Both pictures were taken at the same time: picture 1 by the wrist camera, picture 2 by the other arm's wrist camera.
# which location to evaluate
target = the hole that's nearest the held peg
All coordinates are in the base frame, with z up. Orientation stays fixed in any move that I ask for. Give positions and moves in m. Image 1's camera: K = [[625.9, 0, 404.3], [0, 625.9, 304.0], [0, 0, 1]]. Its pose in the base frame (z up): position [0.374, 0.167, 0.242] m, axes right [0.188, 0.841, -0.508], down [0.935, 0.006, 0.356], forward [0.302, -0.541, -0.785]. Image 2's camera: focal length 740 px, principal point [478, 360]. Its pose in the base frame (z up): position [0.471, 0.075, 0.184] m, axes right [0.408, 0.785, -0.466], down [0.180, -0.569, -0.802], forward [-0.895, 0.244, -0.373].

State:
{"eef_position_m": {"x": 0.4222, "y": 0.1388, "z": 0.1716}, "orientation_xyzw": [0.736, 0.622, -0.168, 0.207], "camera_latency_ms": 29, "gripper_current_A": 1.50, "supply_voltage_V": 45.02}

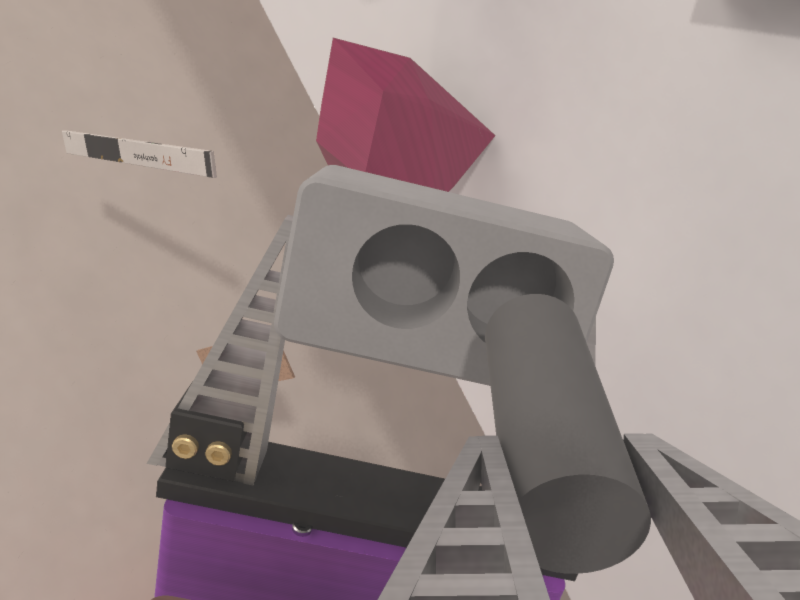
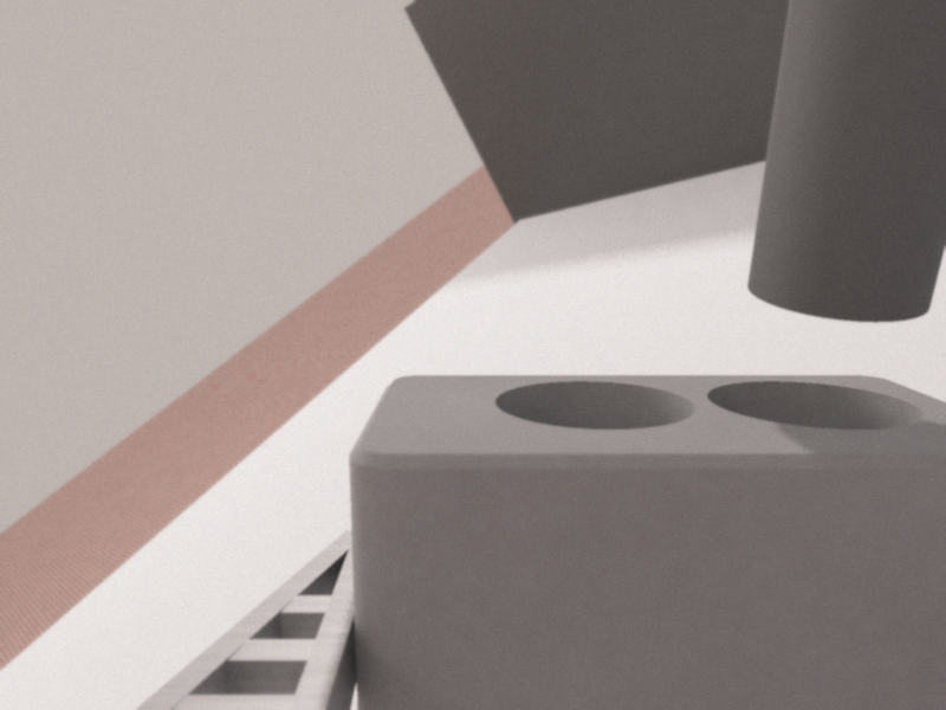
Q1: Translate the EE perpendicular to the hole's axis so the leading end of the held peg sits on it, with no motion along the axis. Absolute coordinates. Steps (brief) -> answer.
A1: Now at {"x": 0.4222, "y": 0.1388, "z": 0.1716}
Move by {"x": -0.0021, "y": 0.0002, "z": -0.0001}
x: 0.4222 - 0.0021 = 0.4201
y: 0.1388 + 0.0002 = 0.1390
z: 0.1716 - 0.0001 = 0.1715
Final answer: {"x": 0.4201, "y": 0.1390, "z": 0.1715}
